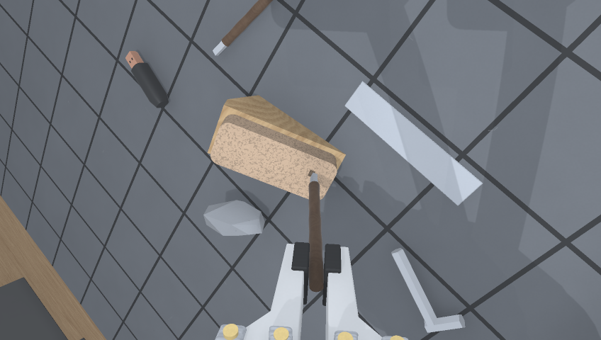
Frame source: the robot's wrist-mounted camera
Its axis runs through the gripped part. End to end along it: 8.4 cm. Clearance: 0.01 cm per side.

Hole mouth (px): (311, 173)
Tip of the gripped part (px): (313, 175)
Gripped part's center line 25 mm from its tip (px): (314, 200)
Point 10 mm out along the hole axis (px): (311, 183)
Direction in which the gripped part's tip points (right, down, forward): [0.02, -0.48, 0.88]
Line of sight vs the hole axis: 30°
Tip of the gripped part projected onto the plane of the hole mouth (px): (313, 175)
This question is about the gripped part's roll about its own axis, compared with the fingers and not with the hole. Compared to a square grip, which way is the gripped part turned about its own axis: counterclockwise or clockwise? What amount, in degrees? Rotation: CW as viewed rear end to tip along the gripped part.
Hard to tell from this view: probably between 39° clockwise and 0°. I'd look again from closer, or from another side.
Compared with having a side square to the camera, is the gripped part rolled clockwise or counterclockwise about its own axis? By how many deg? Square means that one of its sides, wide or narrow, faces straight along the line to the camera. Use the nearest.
Unclear from this view: probably between 53° clockwise and 14° clockwise. A closer look or another angle would help.
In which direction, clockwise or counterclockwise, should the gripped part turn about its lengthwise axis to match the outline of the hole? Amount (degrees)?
Unclear from this view: probably between 21° clockwise and 18° counterclockwise. A closer look or another angle would help.
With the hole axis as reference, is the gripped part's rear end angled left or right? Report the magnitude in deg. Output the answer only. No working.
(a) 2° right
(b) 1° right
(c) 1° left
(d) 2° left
a
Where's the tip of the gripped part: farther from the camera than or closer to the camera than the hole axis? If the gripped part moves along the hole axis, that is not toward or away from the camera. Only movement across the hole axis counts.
Farther
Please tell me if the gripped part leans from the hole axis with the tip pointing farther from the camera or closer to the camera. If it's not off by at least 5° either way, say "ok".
ok
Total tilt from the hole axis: 2°
